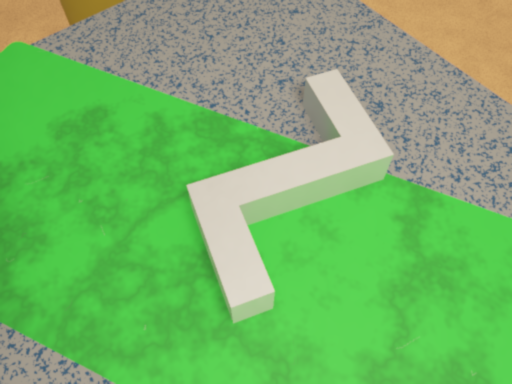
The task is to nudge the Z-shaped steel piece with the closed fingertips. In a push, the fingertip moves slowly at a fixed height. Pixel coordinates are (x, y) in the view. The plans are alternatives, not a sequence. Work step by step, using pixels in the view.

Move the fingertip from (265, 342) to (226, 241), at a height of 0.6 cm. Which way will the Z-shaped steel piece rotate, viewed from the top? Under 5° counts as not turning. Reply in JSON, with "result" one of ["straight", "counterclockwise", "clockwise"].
Center of mass: (290, 182)
Looking along the push, its line passes 5.3 cm left of the center of mass.
Pushing on the left turns it clockwise.
Answer: {"result": "clockwise"}

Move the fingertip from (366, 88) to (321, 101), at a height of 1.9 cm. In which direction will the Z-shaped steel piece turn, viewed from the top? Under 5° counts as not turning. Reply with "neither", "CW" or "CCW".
Center of mass: (290, 182)
Looking along the push, its line passes 5.5 cm right of the center of mass.
Pushing on the right turns it counterclockwise.
Answer: CCW
